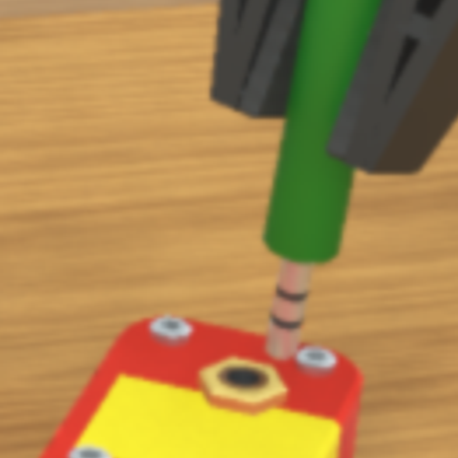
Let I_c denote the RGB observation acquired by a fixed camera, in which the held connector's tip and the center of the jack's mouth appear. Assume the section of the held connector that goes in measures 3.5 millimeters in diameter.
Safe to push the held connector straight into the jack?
No. Swing the held connector's top 4 degrees left and 6 degrees farther from the camera, pivoting on its tip. Move the held connector 3.6 mm left and 3.6 mm closer to the camera. Then slide it straight in.
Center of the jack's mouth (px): (243, 377)
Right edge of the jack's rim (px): (260, 379)
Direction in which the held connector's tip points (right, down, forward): [-0.16, 0.91, 0.39]
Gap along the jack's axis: 1.6 mm
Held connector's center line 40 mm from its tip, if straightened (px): (320, 8)
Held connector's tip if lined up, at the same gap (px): (244, 364)
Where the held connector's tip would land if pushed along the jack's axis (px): (278, 366)
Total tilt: 7 degrees
